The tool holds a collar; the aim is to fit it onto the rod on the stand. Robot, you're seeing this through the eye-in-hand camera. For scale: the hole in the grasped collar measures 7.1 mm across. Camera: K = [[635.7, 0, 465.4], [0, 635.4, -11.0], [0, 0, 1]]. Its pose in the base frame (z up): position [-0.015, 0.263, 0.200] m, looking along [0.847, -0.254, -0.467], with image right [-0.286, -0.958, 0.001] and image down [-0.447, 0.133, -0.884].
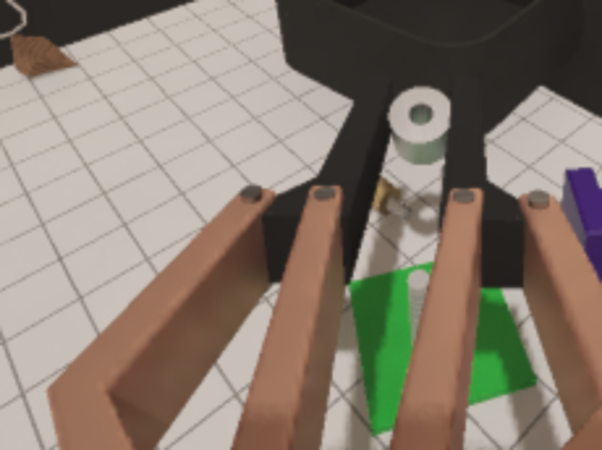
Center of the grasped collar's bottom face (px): (423, 138)
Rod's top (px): (418, 279)
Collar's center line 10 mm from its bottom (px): (421, 121)
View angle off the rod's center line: 38°
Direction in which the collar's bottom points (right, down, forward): [0.00, 0.67, 0.75]
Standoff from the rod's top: 37.0 mm
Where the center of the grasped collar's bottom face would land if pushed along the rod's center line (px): (426, 225)
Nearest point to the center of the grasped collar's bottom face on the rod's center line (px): (414, 188)
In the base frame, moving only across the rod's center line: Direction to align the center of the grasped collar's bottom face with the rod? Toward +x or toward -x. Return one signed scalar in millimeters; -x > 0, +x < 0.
19.3
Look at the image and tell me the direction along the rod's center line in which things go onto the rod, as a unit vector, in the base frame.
[0.00, 0.00, -1.00]
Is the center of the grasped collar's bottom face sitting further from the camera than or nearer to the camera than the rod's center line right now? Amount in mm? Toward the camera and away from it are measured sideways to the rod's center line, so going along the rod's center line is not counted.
Further, 20.3 mm
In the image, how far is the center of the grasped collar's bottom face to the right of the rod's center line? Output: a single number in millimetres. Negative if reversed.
3.2
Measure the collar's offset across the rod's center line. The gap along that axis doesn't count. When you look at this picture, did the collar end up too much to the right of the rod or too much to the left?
right
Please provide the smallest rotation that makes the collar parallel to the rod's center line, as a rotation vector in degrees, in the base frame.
[6, 20, 0]
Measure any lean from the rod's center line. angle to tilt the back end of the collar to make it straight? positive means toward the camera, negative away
-20°
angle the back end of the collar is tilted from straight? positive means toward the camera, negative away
+20°
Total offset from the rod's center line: 20.5 mm
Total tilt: 20°
